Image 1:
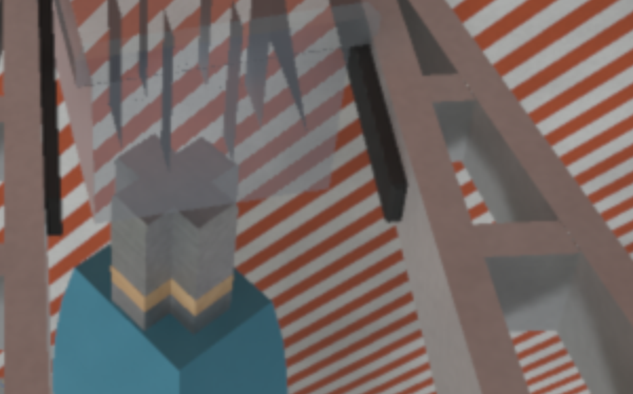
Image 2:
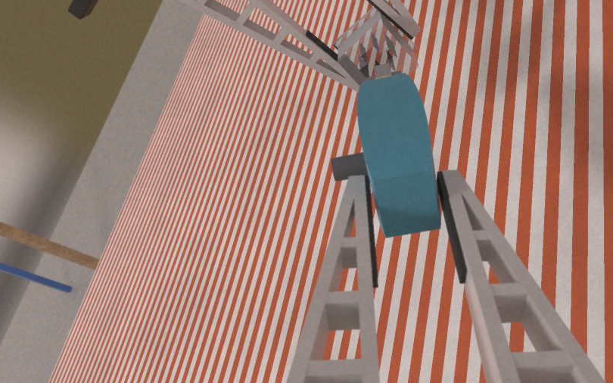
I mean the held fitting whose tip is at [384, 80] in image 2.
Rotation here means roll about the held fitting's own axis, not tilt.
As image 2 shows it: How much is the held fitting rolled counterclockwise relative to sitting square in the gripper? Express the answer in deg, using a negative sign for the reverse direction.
8
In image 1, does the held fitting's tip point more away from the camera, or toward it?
toward
